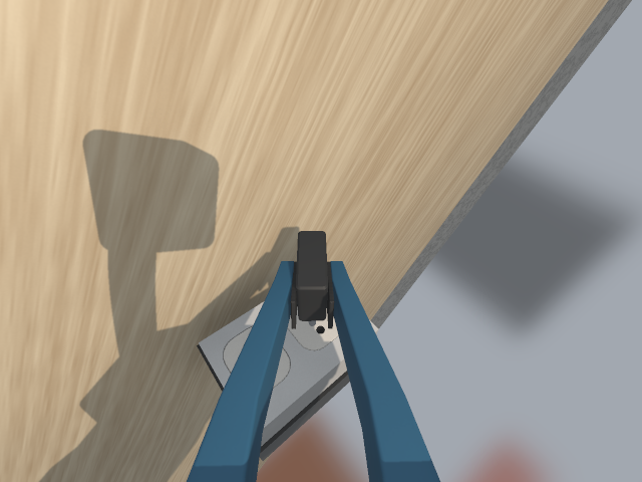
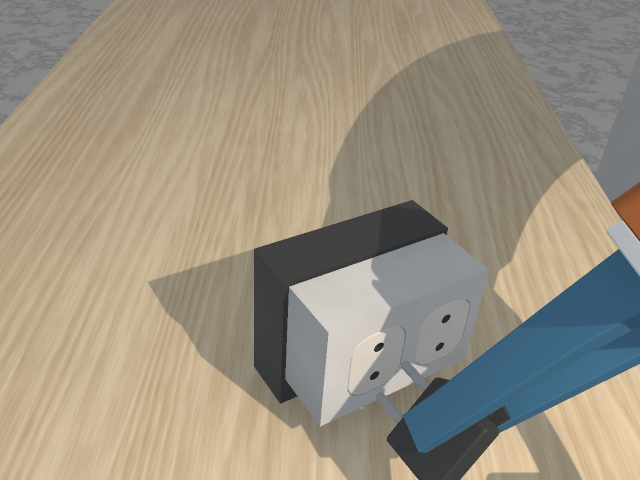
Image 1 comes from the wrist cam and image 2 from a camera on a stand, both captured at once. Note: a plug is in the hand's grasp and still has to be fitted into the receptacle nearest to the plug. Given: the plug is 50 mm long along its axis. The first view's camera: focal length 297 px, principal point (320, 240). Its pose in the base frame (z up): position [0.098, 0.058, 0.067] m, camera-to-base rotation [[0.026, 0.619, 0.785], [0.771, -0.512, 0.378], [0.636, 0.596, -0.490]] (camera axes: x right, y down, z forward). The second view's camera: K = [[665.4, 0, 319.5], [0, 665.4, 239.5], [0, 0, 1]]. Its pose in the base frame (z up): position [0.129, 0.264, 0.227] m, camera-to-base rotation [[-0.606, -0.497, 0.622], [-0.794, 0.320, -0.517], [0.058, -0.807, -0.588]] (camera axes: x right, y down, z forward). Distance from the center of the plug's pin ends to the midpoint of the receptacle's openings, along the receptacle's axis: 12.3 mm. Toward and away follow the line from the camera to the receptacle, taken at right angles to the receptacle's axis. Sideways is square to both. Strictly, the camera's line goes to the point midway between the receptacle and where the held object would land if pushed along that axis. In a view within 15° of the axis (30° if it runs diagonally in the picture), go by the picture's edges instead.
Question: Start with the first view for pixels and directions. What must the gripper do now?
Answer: Roll the plug 38.4° anticlockwise, as seen from its tail end. Then slide it straight in.
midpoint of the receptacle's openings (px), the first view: (311, 318)
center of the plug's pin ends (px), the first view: (312, 308)
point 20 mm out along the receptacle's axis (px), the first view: (312, 302)
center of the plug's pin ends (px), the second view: (391, 379)
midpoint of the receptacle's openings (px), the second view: (376, 361)
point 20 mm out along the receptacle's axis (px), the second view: (402, 390)
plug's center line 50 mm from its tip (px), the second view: (466, 463)
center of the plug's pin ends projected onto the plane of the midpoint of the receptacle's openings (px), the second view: (375, 362)
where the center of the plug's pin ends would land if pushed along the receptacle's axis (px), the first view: (311, 318)
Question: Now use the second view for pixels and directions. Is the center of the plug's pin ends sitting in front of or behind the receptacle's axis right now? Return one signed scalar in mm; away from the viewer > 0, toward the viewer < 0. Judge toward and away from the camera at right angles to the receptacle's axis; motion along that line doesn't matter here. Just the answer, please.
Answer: -0.3
